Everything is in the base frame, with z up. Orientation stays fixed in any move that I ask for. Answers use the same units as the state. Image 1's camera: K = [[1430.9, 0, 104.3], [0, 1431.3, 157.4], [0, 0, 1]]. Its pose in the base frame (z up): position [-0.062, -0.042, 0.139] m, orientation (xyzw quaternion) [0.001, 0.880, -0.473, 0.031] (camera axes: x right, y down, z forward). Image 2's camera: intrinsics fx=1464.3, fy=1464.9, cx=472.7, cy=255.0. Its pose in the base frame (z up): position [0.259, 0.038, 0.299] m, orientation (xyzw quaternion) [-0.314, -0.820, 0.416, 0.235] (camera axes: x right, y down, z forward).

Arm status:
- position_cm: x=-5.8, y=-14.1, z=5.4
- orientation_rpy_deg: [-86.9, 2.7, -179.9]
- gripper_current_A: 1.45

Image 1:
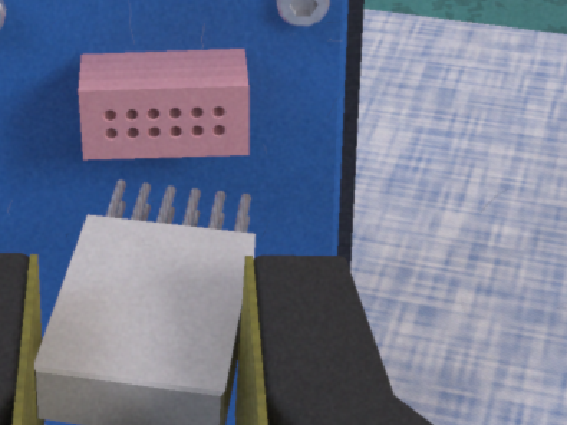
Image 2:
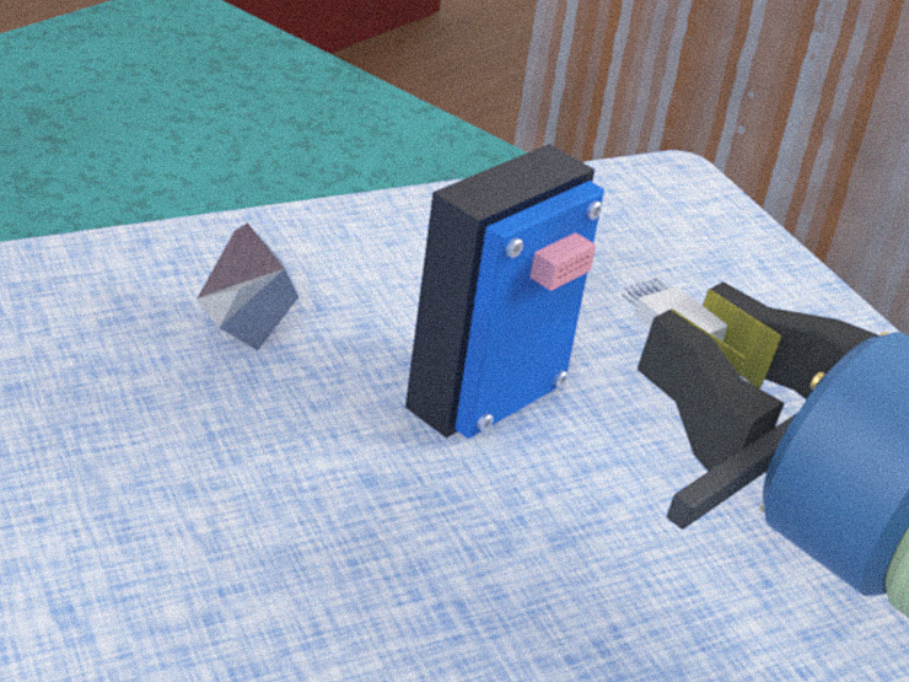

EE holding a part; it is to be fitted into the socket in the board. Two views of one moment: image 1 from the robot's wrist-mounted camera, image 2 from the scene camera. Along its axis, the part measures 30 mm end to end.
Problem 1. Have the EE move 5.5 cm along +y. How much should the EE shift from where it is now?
x=0.0, y=5.5, z=0.0
